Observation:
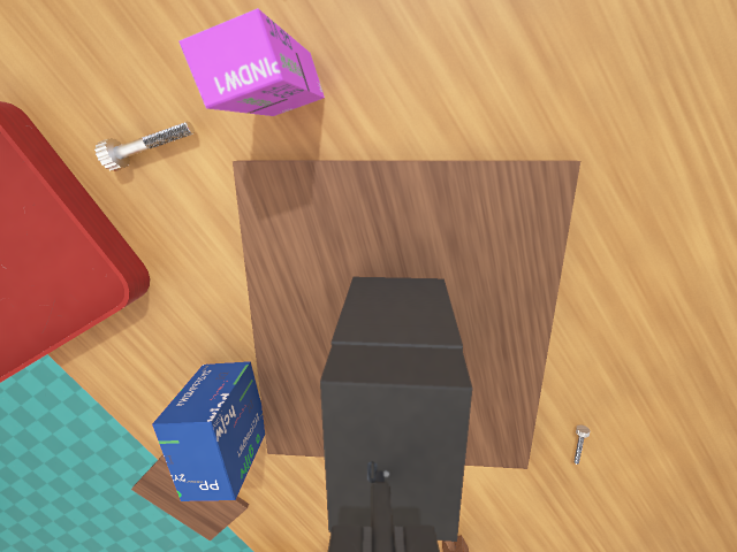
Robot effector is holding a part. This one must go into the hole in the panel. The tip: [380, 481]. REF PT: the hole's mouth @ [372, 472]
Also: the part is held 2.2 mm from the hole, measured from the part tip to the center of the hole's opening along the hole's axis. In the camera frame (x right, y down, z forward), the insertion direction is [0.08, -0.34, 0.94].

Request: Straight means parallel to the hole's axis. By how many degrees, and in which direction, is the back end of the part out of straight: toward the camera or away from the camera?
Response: 9°, toward the camera

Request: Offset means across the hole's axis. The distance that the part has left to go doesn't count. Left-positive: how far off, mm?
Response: -2.7 mm

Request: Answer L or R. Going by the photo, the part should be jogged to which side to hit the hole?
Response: L

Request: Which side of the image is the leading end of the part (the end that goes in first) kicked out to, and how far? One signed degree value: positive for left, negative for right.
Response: 4°

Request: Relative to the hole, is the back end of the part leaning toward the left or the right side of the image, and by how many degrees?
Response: Toward the right side, 4 degrees
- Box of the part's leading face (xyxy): [376, 470, 384, 492]
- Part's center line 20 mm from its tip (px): [382, 534]
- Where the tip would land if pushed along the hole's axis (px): [380, 475]
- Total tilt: 10°
